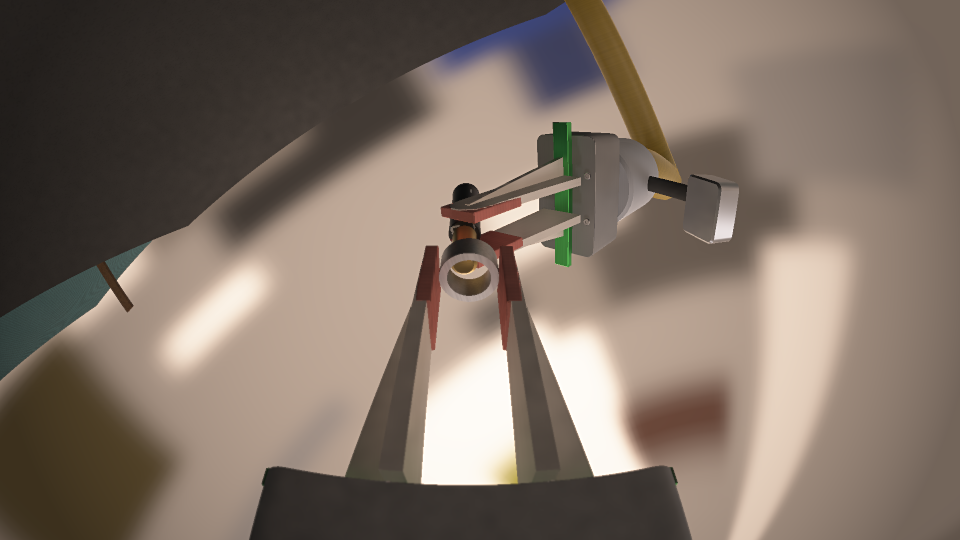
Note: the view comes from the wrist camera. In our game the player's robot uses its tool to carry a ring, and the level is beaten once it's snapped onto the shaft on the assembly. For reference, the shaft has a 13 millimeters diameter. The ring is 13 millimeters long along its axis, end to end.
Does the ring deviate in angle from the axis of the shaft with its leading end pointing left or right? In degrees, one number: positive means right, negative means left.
0
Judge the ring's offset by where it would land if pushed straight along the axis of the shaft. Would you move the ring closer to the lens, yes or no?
No
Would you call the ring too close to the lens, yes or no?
Yes
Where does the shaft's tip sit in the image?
(463, 265)
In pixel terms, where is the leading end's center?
(469, 262)
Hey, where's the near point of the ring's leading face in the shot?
(469, 237)
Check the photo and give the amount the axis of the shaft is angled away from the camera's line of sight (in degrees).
34°
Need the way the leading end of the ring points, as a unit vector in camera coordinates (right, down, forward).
[-0.03, -0.57, 0.82]
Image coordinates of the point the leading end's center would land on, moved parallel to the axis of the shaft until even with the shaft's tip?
(469, 262)
